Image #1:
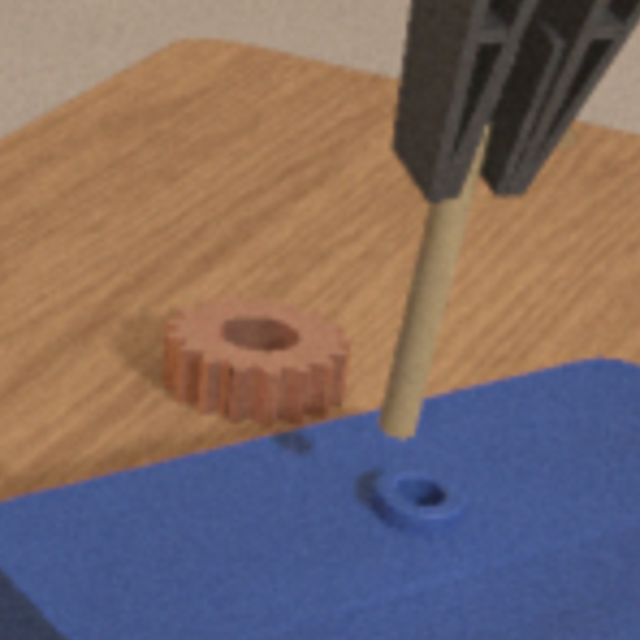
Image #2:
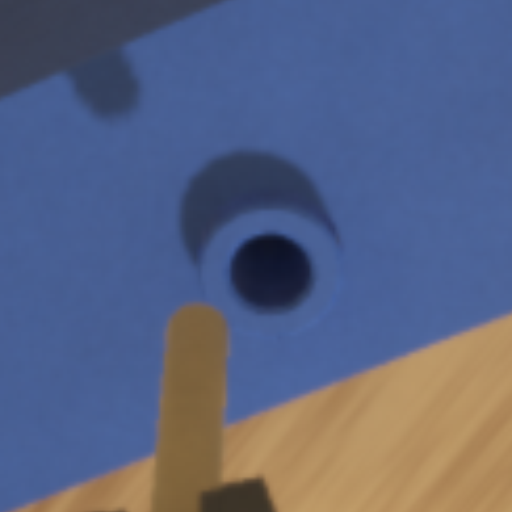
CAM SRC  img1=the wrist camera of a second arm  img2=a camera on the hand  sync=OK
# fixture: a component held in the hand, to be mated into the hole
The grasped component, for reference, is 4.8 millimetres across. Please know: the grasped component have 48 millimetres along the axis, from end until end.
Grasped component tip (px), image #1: (396, 427)
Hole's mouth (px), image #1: (420, 489)
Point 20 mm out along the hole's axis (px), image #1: (454, 357)
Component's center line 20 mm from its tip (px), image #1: (429, 289)
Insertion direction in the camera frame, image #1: [-0.21, 0.83, 0.51]
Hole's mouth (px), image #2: (269, 273)
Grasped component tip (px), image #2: (197, 331)
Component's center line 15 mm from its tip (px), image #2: (192, 416)
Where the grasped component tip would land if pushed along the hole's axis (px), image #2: (200, 281)
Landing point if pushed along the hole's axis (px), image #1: (380, 490)
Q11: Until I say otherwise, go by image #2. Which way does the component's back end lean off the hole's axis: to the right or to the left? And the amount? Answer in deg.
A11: 0 degrees
